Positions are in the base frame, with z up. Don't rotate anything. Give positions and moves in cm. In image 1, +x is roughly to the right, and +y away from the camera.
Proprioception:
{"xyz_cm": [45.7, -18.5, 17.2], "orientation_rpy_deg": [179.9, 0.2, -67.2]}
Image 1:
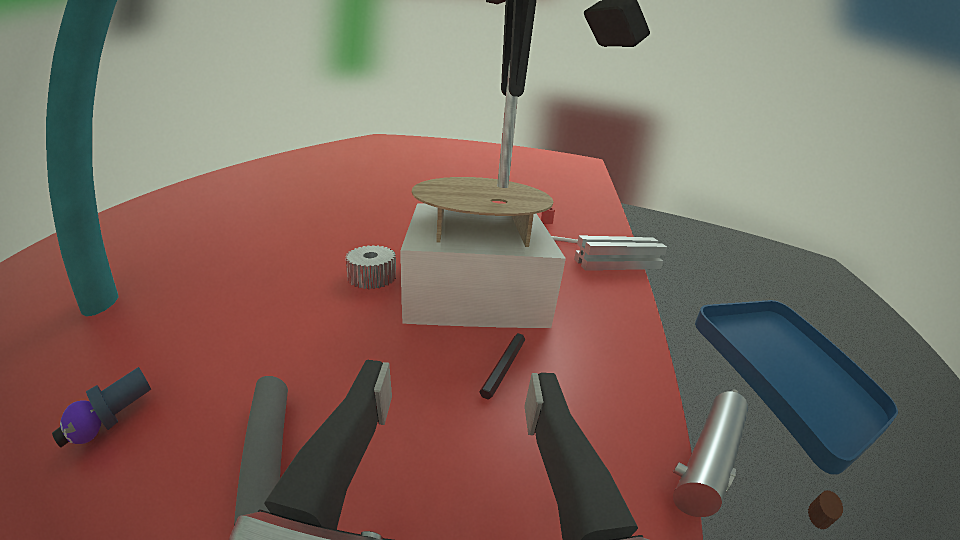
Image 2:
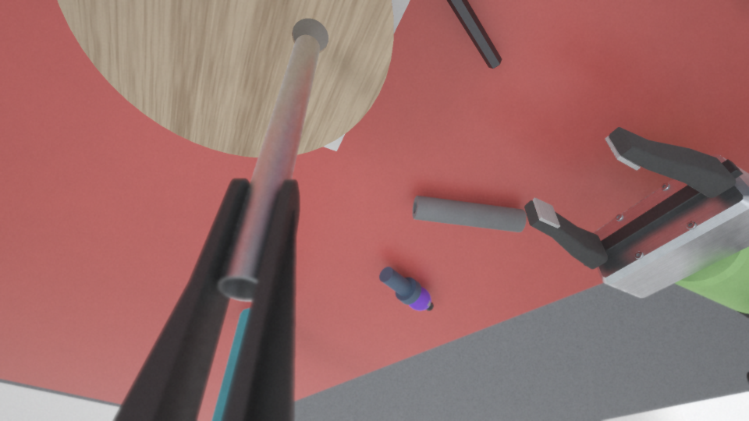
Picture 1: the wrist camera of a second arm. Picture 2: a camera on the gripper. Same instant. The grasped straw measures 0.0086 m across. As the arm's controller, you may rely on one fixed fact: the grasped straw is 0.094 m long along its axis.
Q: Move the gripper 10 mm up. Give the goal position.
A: [45.7, -18.5, 18.2]
